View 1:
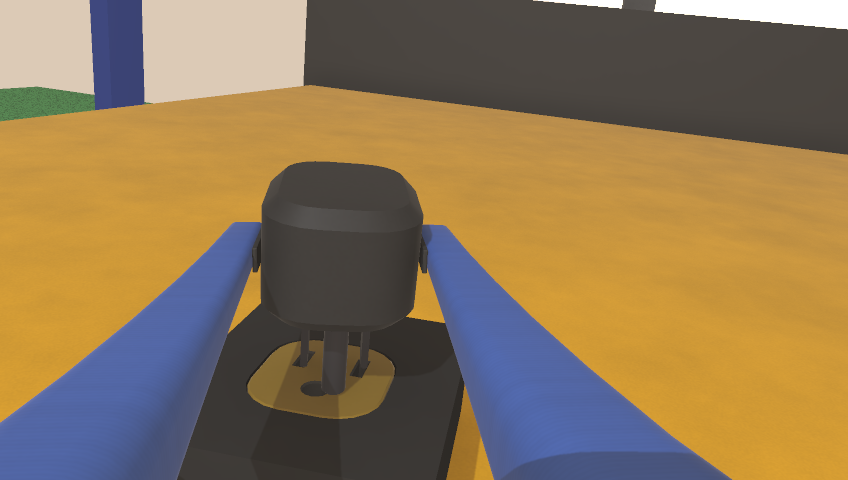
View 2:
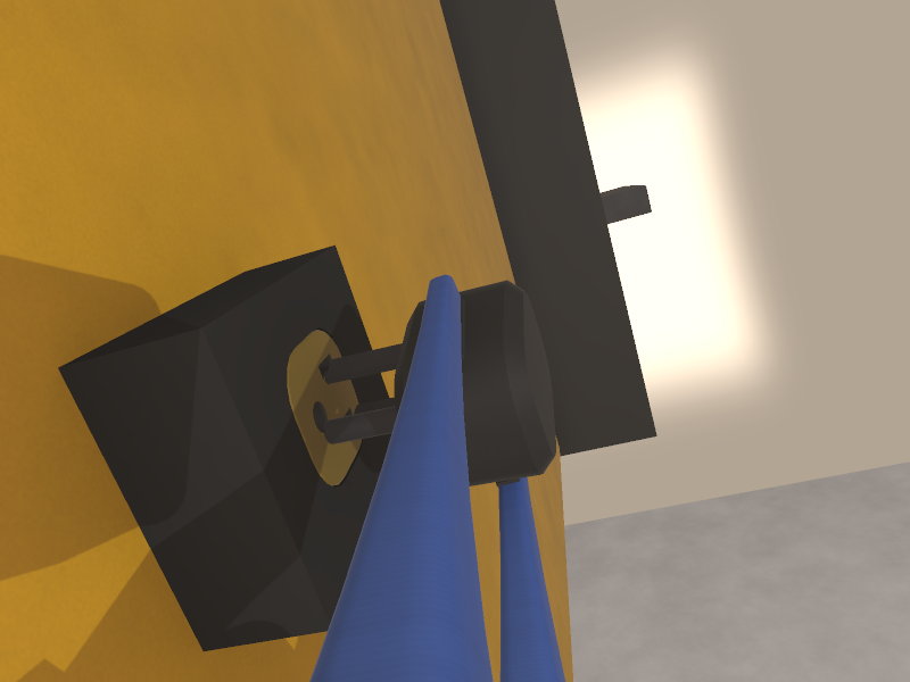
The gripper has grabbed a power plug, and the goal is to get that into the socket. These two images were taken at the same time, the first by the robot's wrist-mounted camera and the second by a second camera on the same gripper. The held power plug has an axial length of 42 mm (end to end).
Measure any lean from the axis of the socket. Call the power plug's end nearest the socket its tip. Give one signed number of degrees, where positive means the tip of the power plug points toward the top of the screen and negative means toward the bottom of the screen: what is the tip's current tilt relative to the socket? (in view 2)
2
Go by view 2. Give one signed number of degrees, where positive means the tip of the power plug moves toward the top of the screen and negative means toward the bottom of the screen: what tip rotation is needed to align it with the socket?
-2
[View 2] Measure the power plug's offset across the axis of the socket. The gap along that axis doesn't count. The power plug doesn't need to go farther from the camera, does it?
No, it doesn't.
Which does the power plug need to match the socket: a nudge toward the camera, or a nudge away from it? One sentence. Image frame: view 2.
It needs a nudge toward the camera.
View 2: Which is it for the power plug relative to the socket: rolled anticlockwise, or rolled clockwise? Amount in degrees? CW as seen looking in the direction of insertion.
anticlockwise, 16°
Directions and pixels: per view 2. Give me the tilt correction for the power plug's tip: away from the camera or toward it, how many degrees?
Toward the camera, 3°
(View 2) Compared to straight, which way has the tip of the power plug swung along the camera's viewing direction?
Away from the camera
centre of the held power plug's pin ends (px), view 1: (333,373)
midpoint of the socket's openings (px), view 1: (324,374)
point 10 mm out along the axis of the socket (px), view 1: (327,331)
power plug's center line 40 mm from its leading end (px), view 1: (344,191)
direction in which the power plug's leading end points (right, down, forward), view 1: [-0.10, 0.93, 0.35]
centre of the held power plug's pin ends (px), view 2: (335,411)
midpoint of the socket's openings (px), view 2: (329,404)
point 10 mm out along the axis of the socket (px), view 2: (376,392)
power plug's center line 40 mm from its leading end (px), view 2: (531,371)
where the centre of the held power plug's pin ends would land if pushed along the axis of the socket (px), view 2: (333,412)
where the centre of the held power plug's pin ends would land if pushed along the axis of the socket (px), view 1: (333,376)
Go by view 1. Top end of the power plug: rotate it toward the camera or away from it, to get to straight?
Away
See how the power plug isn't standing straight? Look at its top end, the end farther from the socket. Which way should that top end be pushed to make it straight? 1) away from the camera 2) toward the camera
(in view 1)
1
